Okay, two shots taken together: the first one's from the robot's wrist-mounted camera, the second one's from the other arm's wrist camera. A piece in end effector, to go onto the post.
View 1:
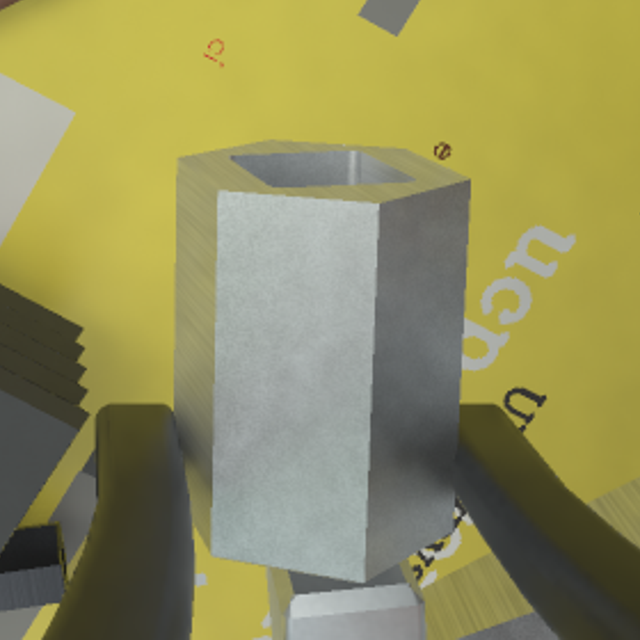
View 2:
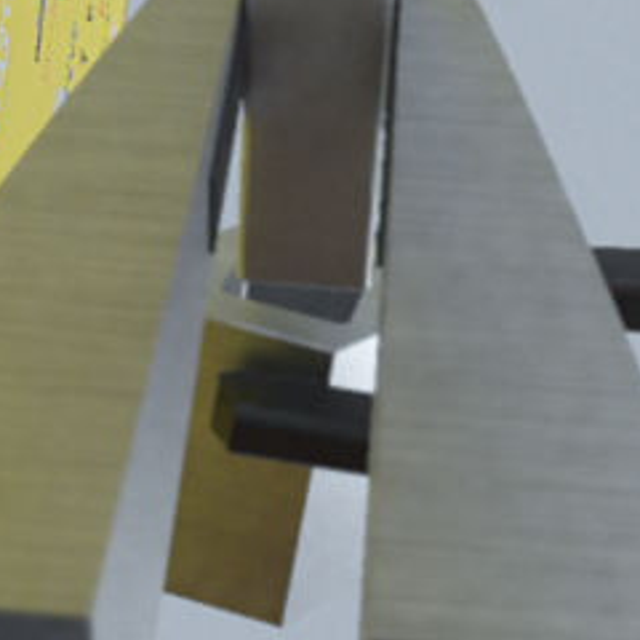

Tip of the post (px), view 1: x=339, y=554
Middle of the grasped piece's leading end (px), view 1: x=307, y=511
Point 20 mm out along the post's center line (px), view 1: x=324, y=359
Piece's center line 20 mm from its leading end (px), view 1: x=314, y=303
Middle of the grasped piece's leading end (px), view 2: x=299, y=277
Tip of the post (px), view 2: x=306, y=256
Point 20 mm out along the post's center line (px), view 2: x=297, y=416
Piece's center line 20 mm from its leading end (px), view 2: x=268, y=444
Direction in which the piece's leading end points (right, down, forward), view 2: [0.17, -0.92, -0.35]
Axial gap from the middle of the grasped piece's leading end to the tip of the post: 4.4 mm
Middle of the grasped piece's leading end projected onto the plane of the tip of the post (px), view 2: x=301, y=240
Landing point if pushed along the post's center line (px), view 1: x=311, y=552
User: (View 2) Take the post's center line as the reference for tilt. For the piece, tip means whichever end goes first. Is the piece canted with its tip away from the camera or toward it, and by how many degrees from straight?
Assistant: Tip away from the camera, 7°
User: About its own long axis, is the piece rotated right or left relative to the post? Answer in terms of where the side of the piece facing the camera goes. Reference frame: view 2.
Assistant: Left
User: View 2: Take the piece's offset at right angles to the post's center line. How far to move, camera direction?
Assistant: 2.5 mm toward the camera.
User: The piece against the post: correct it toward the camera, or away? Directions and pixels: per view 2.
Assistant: toward the camera
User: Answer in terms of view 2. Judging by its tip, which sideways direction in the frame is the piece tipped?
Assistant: Right
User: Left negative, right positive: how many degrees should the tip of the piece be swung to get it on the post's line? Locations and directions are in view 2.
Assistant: -6°
